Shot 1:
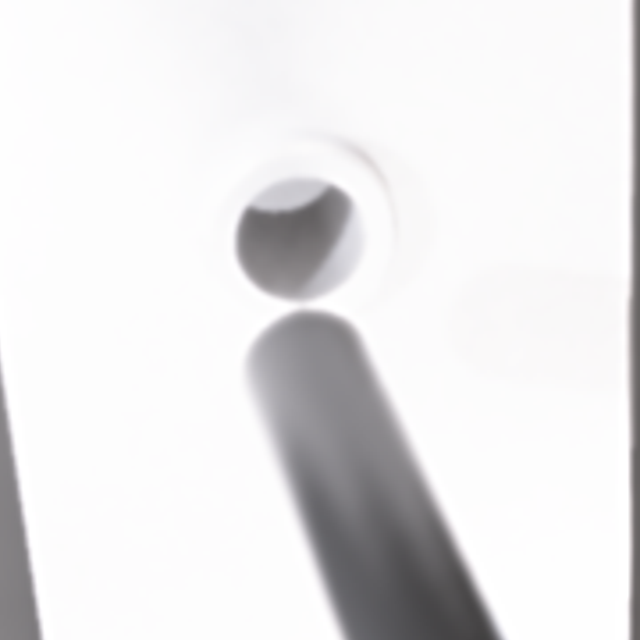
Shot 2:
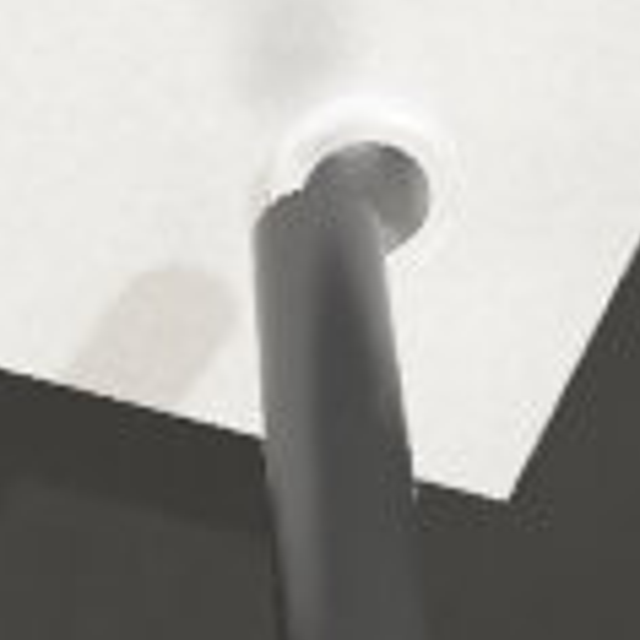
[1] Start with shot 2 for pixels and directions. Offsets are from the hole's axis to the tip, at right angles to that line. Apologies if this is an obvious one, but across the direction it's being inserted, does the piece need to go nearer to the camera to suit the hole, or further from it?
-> further

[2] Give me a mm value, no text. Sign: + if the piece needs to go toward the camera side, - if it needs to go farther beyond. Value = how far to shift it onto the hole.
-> -3

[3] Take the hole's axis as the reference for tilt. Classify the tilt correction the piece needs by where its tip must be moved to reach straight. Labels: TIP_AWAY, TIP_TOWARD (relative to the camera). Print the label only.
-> TIP_AWAY

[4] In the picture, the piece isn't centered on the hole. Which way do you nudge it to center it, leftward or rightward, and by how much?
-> Rightward, 3 mm

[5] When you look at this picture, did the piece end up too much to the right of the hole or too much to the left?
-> left
